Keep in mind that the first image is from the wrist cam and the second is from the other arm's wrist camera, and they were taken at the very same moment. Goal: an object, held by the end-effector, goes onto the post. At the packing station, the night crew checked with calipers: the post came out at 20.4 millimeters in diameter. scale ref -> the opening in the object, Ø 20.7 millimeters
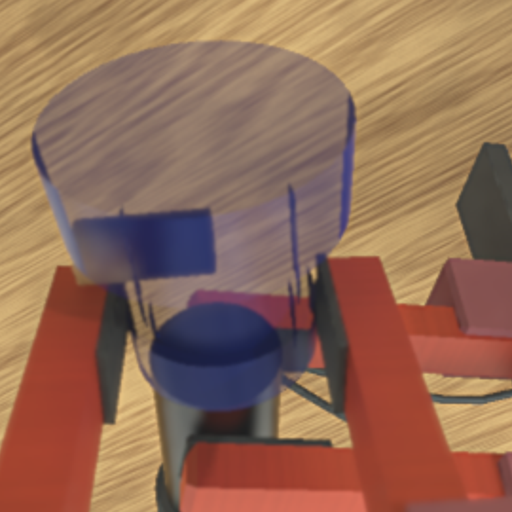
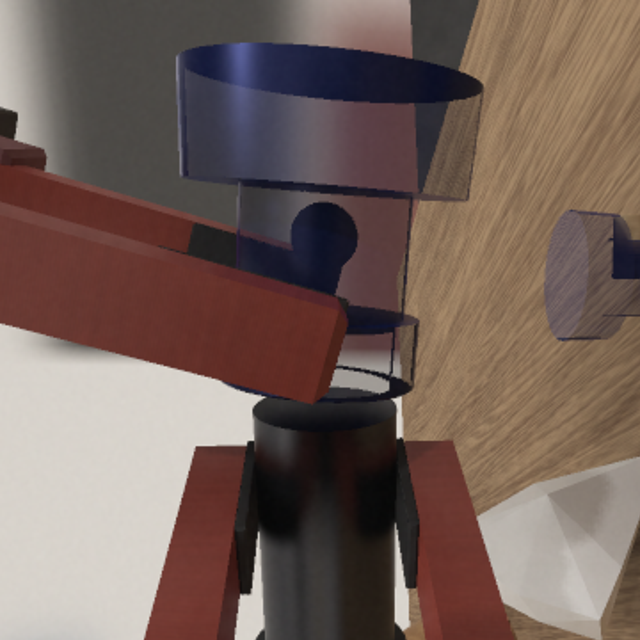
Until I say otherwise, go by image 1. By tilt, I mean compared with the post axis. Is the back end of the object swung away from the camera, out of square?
Yes

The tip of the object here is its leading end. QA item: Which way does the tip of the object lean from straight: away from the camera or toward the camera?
The tip leans 4° toward the camera.

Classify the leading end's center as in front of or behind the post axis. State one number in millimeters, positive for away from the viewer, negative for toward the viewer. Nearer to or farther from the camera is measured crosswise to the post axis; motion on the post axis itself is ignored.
-1.1

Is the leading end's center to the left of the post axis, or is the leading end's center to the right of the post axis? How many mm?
right, 1.7 mm

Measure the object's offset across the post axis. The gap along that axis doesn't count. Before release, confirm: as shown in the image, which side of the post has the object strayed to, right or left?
Right

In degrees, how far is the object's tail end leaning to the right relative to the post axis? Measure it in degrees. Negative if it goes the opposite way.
-5

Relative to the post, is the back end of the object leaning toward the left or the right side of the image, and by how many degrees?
Toward the left side, 5 degrees
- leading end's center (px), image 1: (226, 339)
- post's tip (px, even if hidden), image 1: (216, 352)
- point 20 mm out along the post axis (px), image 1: (212, 261)
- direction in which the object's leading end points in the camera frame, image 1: [0.04, 0.75, 0.66]
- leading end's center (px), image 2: (316, 380)
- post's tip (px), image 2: (325, 407)
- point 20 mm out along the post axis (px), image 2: (322, 265)
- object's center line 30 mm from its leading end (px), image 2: (328, 151)
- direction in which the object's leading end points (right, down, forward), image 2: [-0.08, 0.96, 0.25]
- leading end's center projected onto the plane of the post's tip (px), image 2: (317, 411)
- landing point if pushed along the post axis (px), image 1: (227, 357)

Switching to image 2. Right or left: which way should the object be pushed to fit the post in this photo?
It should be pushed to the right.

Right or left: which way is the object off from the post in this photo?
It's off to the left.
